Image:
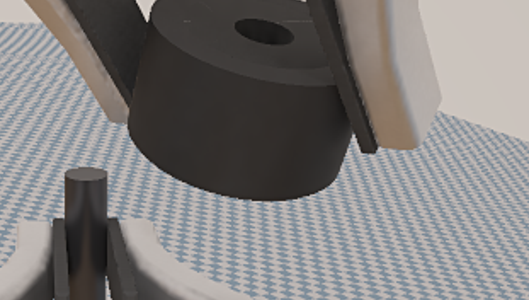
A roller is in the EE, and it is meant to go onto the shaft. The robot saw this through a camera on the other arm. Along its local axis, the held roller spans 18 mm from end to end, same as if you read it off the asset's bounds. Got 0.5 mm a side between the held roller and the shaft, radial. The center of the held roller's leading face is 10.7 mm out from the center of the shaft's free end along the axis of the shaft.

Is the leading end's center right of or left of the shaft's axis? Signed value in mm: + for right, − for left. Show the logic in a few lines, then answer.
Leading end at [231, 145], shaft at [86, 173]
Gap along the axis ≈ 10.7 mm
Pushed straight on, it lands at [227, 214]
Its miss has a component of 141.9 px right
Scale that way ≈ 6.24 px/mm
Offset = 141.9 / 6.24 = 22.7 mm
Answer: 22.7
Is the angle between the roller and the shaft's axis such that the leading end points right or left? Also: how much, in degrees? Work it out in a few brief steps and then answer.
Leading end at [231, 145]
10 mm back along its center line: [249, 83]
If it were straight, that would be at [236, 77]
The difference has a component of 12.3 px right
At about 7.11 px/mm, that's 12.3 / 7.11 = 1.7 mm
Its tail end leans asin(1.7 / 10) = 10° that way, so its leading end points left
Answer: left, 10°
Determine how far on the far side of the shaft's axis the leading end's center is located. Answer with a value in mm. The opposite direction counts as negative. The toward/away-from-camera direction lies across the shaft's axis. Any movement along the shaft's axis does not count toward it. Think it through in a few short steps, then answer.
Leading end at [231, 145], shaft at [86, 173]
Gap along the axis ≈ 10.7 mm
Pushed straight on, it lands at [227, 214]
Its miss has a component of 38.4 px closer to the camera
Scale that way ≈ 2.04 px/mm
Offset = 38.4 / 2.04 = 18.8 mm
Answer: -18.8
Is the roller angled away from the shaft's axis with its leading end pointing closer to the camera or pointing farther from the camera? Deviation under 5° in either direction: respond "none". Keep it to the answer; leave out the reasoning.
farther
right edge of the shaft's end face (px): [108, 174]
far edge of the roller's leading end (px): [231, 98]
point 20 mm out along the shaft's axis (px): [86, 53]
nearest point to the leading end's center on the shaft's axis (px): [86, 110]
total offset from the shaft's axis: 29.5 mm
